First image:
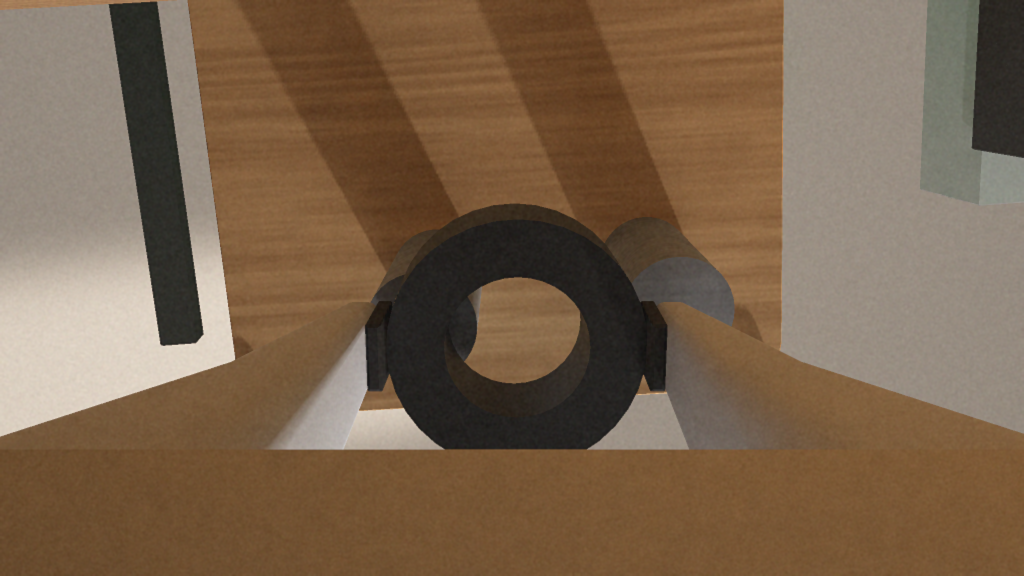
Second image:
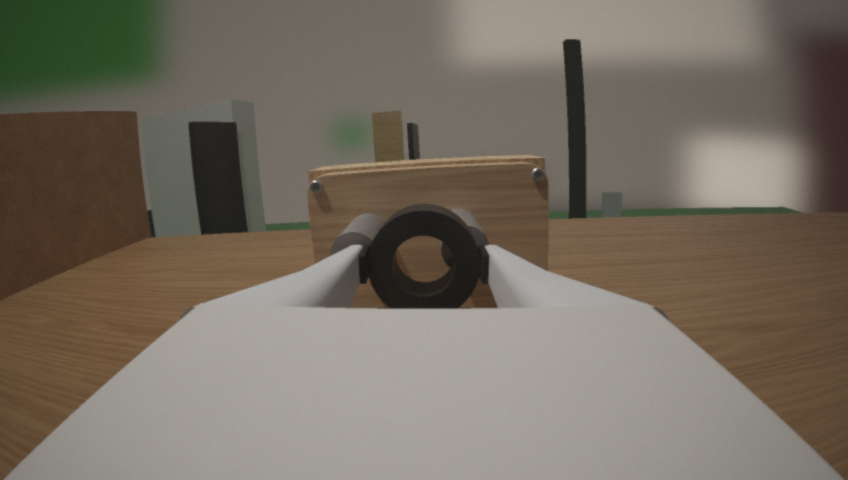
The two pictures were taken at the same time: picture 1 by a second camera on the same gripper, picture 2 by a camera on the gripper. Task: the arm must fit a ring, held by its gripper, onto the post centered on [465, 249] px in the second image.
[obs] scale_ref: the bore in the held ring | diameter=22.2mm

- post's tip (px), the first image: (421, 326)
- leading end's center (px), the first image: (514, 320)
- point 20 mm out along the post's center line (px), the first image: (409, 363)
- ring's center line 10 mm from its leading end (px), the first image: (516, 337)
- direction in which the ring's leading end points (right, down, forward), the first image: [-0.03, -0.24, 0.97]
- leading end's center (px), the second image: (424, 254)
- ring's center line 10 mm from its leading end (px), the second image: (424, 262)
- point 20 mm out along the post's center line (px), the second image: (470, 264)
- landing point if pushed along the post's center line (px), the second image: (424, 253)
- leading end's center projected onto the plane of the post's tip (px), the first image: (514, 317)

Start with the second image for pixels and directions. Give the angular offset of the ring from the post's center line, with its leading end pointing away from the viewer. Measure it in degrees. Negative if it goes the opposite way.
0

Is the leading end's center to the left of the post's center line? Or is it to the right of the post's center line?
left

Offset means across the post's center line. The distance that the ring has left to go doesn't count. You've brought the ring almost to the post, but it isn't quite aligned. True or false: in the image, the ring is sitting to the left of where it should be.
True
